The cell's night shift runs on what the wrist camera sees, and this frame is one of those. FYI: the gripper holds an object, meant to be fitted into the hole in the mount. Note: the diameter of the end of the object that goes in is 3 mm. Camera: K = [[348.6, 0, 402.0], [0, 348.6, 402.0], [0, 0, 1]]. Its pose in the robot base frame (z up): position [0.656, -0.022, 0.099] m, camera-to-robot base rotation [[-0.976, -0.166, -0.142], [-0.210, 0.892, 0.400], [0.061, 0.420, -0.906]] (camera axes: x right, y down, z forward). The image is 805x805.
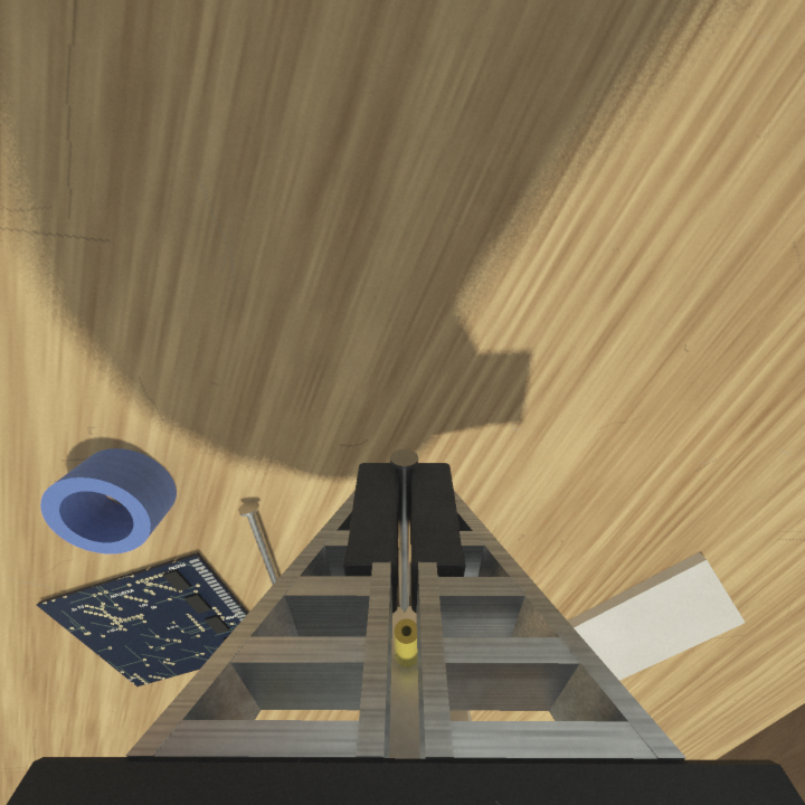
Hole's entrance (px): (406, 630)
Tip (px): (404, 612)
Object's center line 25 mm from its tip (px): (404, 557)
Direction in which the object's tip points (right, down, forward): [0.00, 0.89, 0.46]
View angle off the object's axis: 32 degrees
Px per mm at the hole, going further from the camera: 3.2
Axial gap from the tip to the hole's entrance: 8.8 mm
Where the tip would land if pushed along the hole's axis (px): (404, 630)
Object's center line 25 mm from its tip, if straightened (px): (403, 554)
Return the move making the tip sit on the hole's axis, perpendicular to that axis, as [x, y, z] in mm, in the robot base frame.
[-0.5, -0.1, 0.2]
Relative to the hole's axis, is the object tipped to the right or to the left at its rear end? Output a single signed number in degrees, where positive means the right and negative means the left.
+1
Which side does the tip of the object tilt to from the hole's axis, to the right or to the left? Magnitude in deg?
1 degree left
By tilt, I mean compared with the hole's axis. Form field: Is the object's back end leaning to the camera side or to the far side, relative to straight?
The back end leans 2° to the camera side.
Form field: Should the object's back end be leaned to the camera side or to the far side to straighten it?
The back end should be leaned 2° to the far side.
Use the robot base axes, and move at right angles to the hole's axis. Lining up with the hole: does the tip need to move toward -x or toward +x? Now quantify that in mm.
0.5 mm -x
